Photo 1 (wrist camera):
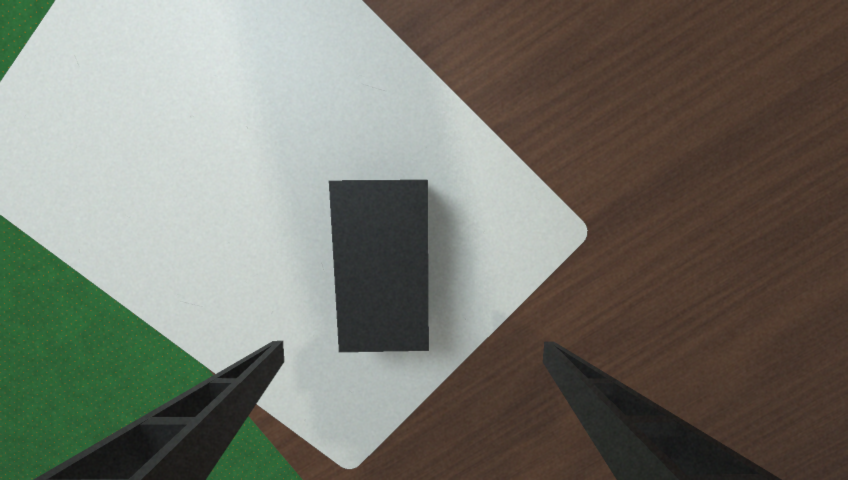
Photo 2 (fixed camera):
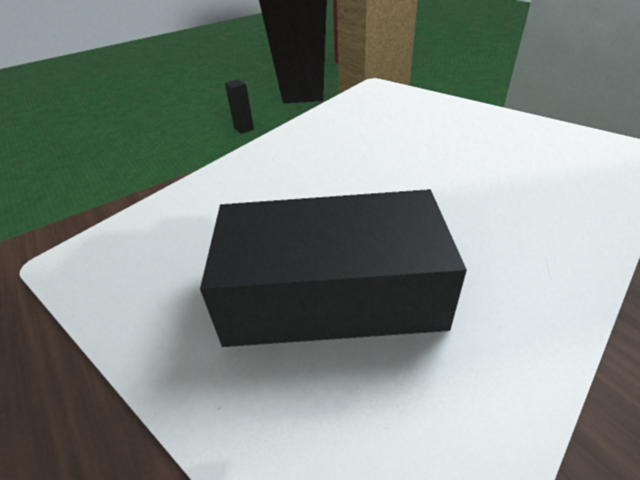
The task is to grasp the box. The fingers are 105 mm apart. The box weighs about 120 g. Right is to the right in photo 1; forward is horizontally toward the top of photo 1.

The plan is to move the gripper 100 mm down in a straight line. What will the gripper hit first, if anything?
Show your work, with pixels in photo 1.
Path of the gripper's tip: (415, 351) to (415, 279)
Height above the table: 159 mm to 60 mm
Nothing is in the way.
Answer: Nothing
